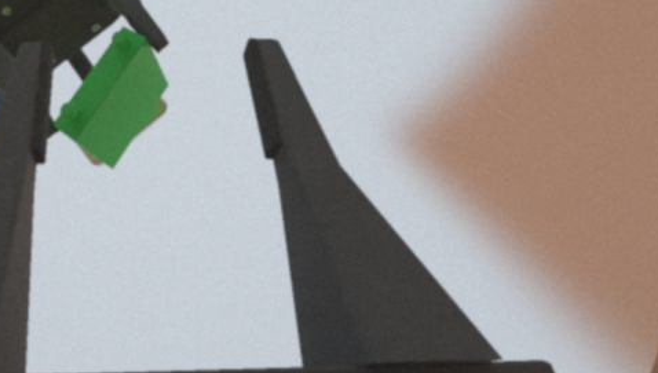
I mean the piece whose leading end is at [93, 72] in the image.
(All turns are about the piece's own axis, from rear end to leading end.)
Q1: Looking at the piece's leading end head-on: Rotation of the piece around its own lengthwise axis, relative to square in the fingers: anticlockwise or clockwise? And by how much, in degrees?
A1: 19° anticlockwise
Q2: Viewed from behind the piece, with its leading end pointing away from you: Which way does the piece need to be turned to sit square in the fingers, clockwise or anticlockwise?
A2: Anticlockwise
